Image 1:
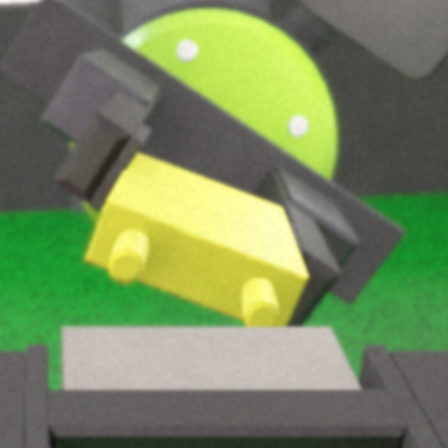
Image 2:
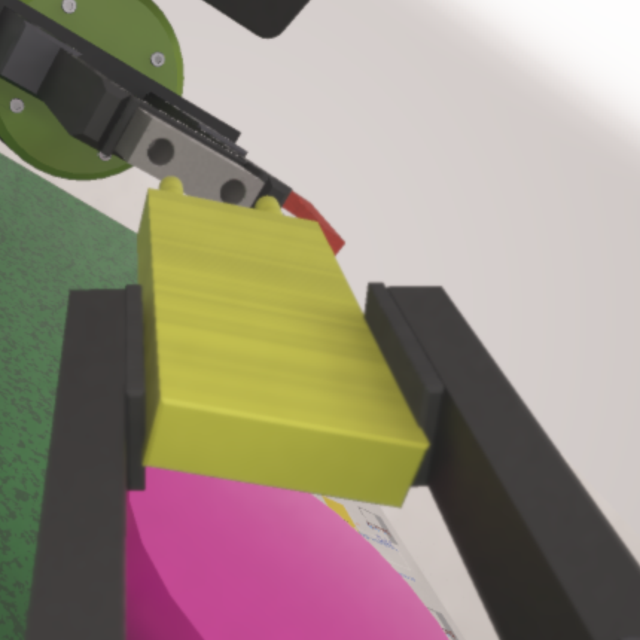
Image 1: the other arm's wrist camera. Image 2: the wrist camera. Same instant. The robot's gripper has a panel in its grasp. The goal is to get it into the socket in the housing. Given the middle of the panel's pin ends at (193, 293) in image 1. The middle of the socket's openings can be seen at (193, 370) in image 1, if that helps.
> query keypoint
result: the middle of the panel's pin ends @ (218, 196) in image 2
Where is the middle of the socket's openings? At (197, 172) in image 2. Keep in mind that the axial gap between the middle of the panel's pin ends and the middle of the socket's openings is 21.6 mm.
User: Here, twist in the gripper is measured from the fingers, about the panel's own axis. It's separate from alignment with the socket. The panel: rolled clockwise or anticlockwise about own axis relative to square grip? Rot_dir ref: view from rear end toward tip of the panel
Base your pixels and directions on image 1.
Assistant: Clockwise
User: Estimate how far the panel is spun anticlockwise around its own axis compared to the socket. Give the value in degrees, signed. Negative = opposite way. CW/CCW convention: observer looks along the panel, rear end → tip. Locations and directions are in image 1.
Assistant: 19.0
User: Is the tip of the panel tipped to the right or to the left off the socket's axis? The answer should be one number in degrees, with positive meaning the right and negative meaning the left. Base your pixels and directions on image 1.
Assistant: -4.2
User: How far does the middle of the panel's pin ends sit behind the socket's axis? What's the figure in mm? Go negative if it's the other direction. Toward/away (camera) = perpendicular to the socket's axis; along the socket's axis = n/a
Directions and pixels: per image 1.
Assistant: 1.1
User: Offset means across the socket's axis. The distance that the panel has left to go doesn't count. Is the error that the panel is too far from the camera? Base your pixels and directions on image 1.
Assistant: Yes
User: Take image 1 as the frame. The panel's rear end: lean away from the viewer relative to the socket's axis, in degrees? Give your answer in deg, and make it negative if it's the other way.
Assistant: 12.4
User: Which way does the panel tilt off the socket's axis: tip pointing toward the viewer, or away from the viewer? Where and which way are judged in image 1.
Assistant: Toward
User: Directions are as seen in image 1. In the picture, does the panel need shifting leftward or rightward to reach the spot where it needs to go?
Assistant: It needs shifting leftward.
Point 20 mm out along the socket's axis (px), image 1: (175, 295)
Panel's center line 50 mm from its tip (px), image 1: (197, 226)
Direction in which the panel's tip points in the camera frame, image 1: [-0.13, 0.32, -0.94]
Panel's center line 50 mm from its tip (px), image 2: (253, 328)
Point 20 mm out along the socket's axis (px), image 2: (228, 198)
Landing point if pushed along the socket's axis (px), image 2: (186, 169)
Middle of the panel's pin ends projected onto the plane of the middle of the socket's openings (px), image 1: (216, 373)
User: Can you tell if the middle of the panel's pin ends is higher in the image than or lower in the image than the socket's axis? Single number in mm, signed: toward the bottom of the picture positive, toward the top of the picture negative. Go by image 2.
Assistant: -0.9
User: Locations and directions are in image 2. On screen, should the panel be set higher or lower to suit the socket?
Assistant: lower
